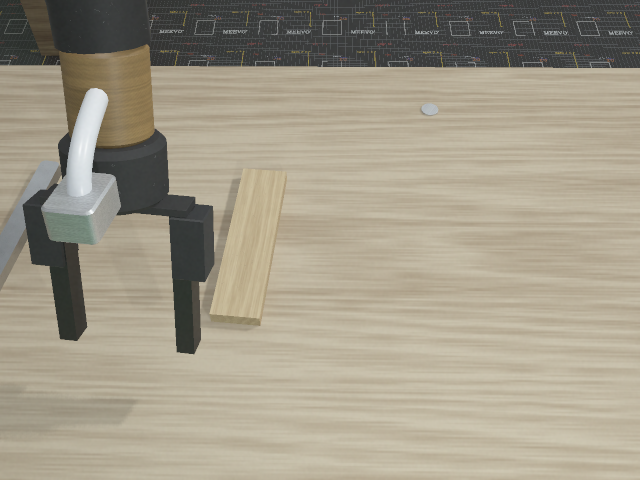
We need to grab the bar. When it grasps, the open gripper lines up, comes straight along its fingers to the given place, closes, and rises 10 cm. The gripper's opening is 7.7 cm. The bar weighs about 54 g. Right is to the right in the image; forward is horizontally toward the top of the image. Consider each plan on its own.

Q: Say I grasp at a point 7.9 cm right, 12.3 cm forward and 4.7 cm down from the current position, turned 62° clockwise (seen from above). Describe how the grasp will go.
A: A finger hits the bar on the way in.

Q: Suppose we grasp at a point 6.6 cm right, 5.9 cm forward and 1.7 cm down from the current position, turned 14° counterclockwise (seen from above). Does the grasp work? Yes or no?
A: No

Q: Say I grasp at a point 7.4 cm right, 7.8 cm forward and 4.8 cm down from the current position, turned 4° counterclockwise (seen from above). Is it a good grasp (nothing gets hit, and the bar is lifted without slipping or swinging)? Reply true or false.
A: true

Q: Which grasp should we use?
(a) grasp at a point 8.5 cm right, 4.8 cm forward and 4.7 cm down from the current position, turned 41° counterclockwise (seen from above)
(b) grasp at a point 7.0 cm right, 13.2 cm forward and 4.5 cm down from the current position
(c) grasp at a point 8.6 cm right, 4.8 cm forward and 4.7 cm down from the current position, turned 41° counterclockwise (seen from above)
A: (b)

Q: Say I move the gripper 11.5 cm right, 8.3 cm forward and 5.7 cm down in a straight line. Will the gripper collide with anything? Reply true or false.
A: true

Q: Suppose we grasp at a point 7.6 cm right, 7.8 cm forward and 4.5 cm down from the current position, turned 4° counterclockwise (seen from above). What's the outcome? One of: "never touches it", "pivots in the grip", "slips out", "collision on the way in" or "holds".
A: holds

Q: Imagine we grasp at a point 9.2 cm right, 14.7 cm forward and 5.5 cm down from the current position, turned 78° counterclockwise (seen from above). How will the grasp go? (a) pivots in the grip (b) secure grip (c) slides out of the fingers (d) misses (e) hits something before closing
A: e

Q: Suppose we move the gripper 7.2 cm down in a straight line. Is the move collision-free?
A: No

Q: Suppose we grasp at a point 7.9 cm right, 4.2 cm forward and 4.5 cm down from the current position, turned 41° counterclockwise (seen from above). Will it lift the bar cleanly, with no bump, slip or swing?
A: No
